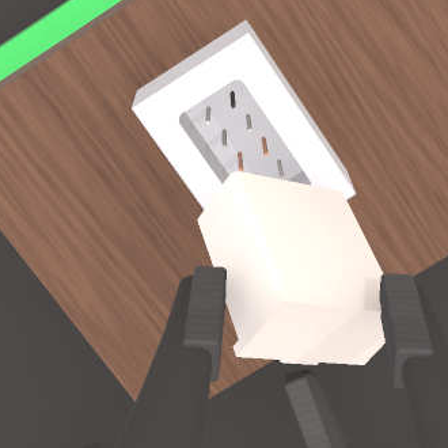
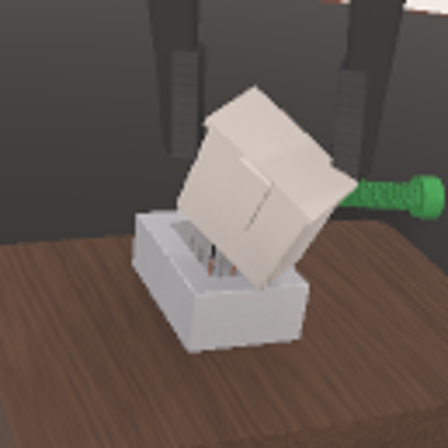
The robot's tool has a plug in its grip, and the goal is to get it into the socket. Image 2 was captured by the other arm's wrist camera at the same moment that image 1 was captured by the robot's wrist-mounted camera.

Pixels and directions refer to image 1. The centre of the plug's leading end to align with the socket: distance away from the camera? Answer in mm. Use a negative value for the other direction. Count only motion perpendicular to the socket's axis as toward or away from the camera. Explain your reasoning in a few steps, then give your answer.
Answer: Image 1: leading end at [271, 206], socket at [245, 152]
Image 2: leading end at [238, 231], socket at [219, 246]
Let g be the gap along the axis, d the offset away from image 1's camera, and s the offset to the right in image 1
s ≈ 3.7 mm
In image 1 it looks 10.7 mm out along the axis: 0.32 g + 0.95 d - 0.03 s = 10.7
In image 2 it looks 3.8 mm out along the axis: 0.9 g - 0.44 d = 3.8
Solving: g = 8.4 mm, d = 8.5 mm
So: -8.5
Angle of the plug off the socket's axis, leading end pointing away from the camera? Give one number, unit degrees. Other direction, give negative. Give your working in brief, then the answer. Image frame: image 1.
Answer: Leading end at [271, 206]
20 mm back along its center line: [306, 289]
If it were straight, that would be at [278, 249]
The difference has a component of 51.0 px away from the camera
At about 5.24 px/mm, that's 51.0 / 5.24 = 9.7 mm
Its back end leans asin(9.7 / 20) = 29° that way, so its leading end points towards the camera
So: -29
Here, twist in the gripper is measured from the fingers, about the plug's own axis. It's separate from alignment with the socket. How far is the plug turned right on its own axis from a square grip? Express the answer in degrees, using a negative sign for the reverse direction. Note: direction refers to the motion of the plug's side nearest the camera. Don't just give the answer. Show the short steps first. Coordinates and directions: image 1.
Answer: Across its leading end, its midline runs from [252, 230] to [291, 180]
Square in the fingers, that would run from [270, 229] to [272, 181]
So it's rolled about 31° right
So: +31
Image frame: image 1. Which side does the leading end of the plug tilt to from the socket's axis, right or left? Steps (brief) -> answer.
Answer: Leading end at [271, 206]
20 mm back along its center line: [306, 289]
If it were straight, that would be at [278, 249]
The difference has a component of 24.5 px right
At about 5.71 px/mm, that's 24.5 / 5.71 = 4.3 mm
Its back end leans asin(4.3 / 20) = 12° that way, so its leading end points left
So: Left
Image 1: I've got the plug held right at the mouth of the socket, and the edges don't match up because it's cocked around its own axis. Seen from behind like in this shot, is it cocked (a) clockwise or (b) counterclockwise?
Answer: b
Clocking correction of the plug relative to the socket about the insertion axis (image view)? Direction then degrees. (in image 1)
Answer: CW 30 deg
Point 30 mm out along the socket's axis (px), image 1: [251, 210]
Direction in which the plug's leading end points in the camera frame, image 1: [-0.30, -0.65, 0.70]
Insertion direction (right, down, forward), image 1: [-0.03, -0.25, 0.97]
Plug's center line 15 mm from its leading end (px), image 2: [259, 192]
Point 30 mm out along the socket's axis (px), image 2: [234, 123]
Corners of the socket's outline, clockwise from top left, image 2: [168, 222], [225, 218], [273, 272], [211, 278]
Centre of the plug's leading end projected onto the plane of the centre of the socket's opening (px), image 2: [233, 265]
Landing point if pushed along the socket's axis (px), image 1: [269, 190]
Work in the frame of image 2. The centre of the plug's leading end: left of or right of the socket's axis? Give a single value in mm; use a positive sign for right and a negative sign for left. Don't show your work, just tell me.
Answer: +3.8
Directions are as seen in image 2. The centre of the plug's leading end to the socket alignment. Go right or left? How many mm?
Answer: 3.8 mm left
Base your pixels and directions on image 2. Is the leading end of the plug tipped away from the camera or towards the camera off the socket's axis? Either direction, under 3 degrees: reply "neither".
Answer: Away
